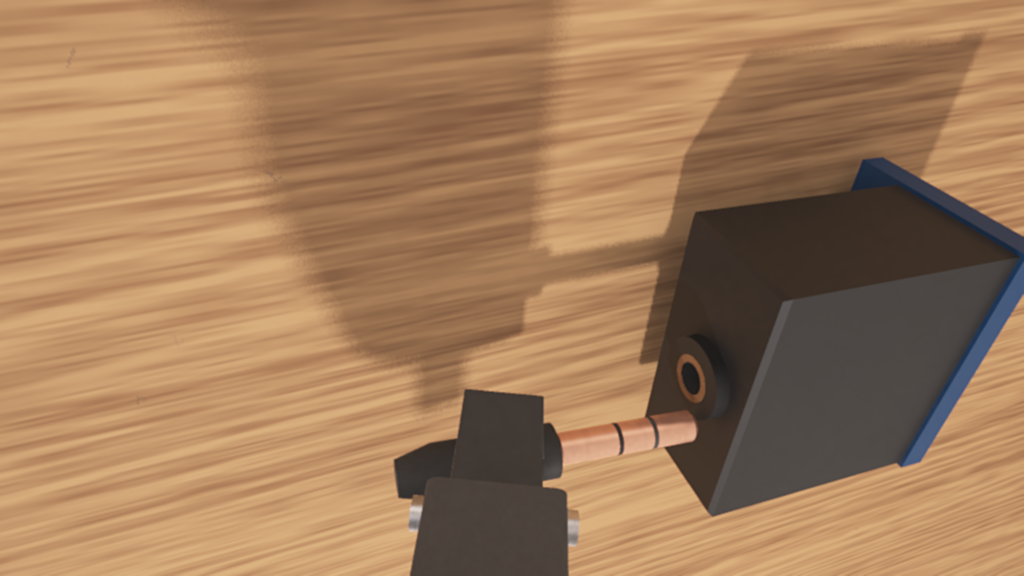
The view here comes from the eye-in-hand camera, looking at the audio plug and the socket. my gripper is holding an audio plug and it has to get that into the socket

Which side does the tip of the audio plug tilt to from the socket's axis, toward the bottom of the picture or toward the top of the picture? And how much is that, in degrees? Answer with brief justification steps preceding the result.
Tip at (692, 424)
50 mm back along its center line: (452, 468)
If it were straight, that would be at (456, 482)
The difference has a component of 13.8 px toward the top of the picture
At about 5.58 px/mm, that's 13.8 / 5.58 = 2.5 mm
Its rear end leans asin(2.5 / 50) = 3° that way, so its tip points toward the bottom of the picture
Answer: 3 degrees down
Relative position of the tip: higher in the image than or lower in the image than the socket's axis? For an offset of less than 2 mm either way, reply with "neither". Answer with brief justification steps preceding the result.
Tip at (692, 424), socket at (690, 378)
Gap along the axis ≈ 1.3 mm
Pushed straight in, it lands at (697, 423)
Its miss has a component of 45.7 px toward the bottom of the picture
Scale that way ≈ 4.99 px/mm
Offset = 45.7 / 4.99 = 9.2 mm
Answer: Lower
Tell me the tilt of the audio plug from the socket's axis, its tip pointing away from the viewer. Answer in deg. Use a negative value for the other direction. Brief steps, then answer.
If it were straight, the audio plug would be seen about 60° from end-on
It's seen about 63° from end-on
Its rear end leans 63 - 60 = 3° away from the viewer, so its tip points toward the viewer
Answer: -3
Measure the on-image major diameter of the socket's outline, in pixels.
35
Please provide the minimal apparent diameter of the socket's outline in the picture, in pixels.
18
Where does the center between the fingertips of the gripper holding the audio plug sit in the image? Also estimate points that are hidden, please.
(499, 443)
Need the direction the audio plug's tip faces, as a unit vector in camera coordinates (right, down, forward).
[0.96, -0.11, 0.25]
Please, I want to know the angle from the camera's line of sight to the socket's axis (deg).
60
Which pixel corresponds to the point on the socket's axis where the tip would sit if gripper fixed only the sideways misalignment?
(685, 379)
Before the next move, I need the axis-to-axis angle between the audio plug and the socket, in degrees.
4
